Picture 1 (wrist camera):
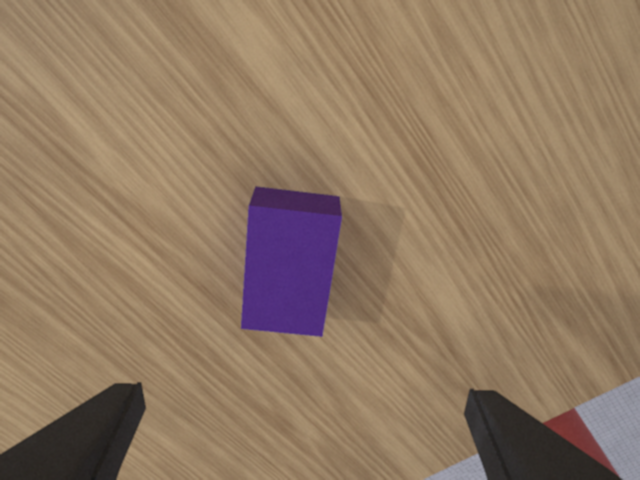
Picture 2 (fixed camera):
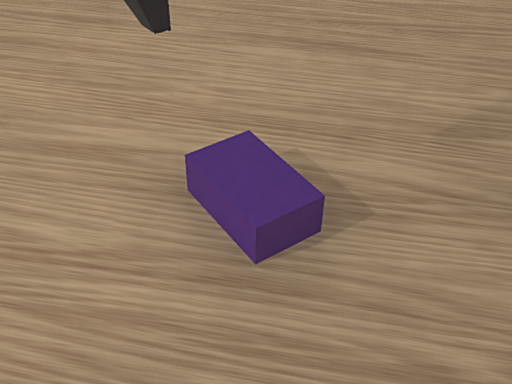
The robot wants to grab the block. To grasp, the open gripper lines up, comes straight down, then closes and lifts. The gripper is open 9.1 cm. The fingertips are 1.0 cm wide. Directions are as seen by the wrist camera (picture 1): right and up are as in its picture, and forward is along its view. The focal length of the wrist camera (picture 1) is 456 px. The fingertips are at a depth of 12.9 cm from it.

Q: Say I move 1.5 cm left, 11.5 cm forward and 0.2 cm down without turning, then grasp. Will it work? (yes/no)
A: no

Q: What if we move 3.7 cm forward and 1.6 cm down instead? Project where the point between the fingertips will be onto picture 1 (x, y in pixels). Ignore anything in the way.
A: (309, 406)

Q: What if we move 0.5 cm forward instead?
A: (306, 391)

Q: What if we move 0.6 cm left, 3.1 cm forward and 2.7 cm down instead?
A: (292, 443)

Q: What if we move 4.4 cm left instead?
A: (149, 397)
